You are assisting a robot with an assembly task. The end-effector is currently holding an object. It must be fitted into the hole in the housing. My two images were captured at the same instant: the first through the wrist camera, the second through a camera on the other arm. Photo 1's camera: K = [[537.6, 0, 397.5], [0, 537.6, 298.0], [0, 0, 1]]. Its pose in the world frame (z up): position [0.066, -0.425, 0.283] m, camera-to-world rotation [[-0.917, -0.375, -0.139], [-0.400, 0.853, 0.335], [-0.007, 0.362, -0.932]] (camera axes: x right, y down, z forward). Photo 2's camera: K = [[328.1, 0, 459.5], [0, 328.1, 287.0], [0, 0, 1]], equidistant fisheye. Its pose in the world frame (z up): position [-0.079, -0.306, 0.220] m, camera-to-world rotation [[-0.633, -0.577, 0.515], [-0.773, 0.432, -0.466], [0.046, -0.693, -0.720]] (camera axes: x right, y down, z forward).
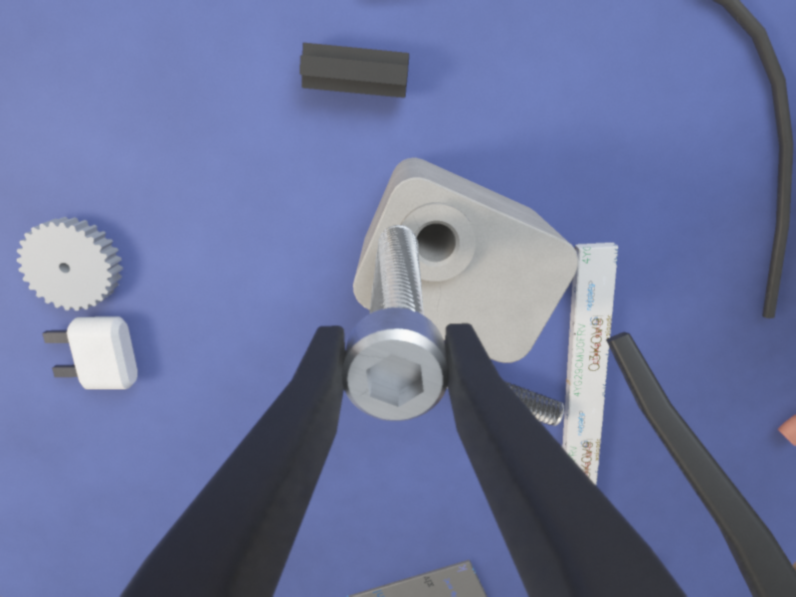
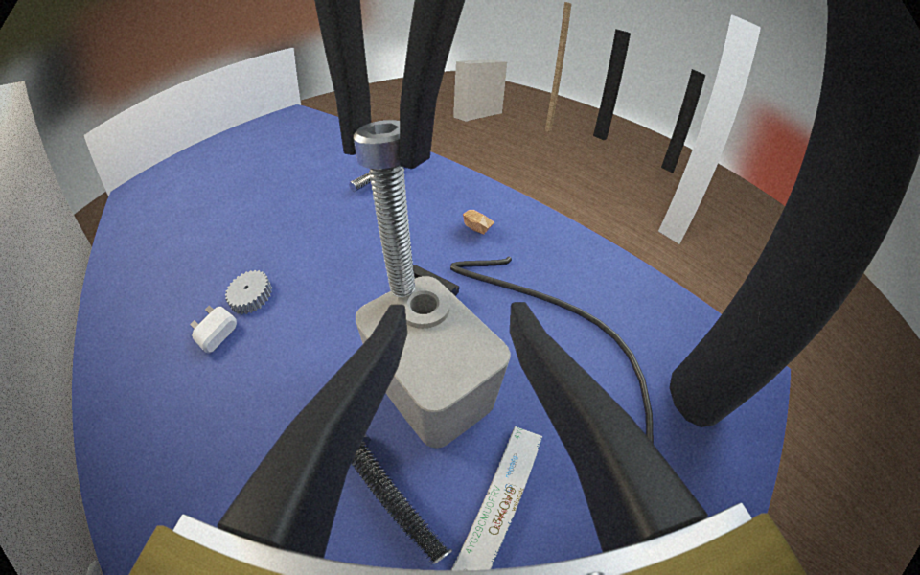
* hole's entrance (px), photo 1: (436, 243)
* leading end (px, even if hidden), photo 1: (398, 243)
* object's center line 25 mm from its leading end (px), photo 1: (397, 265)
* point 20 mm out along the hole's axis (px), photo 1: (439, 258)
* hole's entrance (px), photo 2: (423, 302)
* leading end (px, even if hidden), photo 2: (402, 288)
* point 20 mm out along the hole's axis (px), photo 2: (422, 278)
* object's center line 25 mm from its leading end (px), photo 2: (398, 258)
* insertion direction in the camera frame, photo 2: [-0.05, 0.69, 0.72]
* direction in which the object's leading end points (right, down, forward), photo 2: [-0.03, 0.66, 0.75]
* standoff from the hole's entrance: 3.2 mm
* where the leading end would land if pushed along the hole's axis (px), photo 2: (403, 292)
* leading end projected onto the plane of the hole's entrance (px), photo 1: (398, 241)

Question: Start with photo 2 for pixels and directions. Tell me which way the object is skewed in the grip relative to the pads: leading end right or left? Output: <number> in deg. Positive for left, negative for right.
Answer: -1

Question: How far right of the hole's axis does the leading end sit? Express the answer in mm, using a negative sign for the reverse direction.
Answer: -11.7

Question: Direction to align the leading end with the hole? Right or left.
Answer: right

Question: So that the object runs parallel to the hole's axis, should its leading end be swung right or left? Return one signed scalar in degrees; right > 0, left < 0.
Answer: -2

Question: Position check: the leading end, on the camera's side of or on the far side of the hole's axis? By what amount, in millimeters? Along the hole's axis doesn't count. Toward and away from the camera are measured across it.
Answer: 10.0 mm to the far side

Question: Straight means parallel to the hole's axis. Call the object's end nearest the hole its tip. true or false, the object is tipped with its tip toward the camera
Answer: false

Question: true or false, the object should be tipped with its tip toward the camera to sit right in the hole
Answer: true
